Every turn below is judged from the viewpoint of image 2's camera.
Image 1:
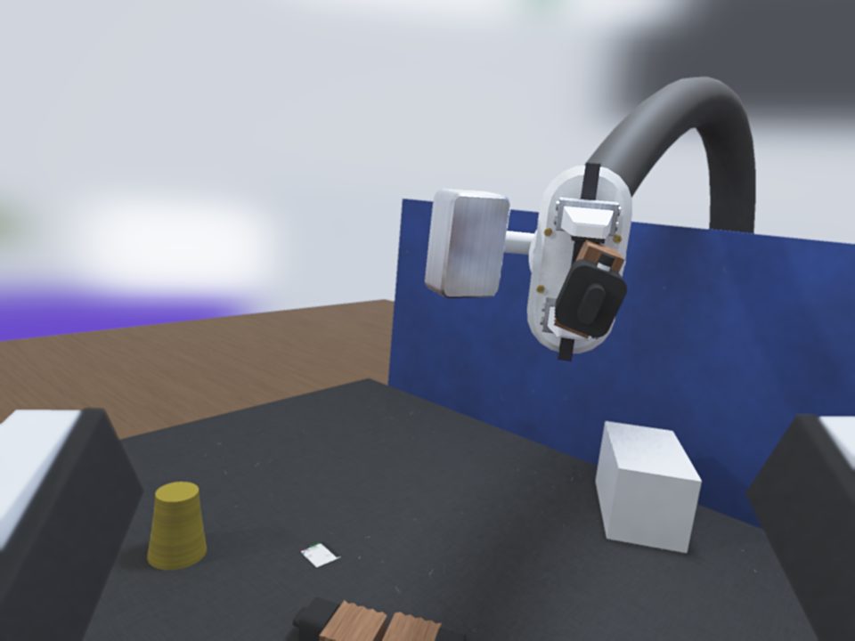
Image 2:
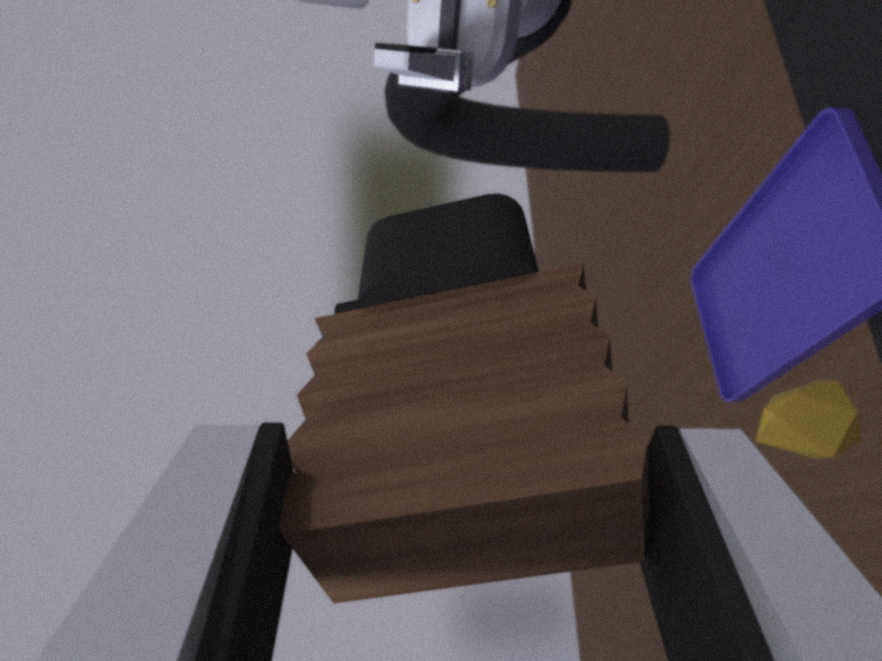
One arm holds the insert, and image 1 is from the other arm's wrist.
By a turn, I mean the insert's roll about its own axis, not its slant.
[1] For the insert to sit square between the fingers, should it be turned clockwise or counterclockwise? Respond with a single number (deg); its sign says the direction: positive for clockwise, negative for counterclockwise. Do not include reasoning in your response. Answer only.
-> 15

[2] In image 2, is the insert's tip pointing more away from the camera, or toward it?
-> Away

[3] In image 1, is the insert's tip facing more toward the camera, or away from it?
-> Toward

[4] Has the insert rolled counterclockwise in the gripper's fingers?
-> Yes
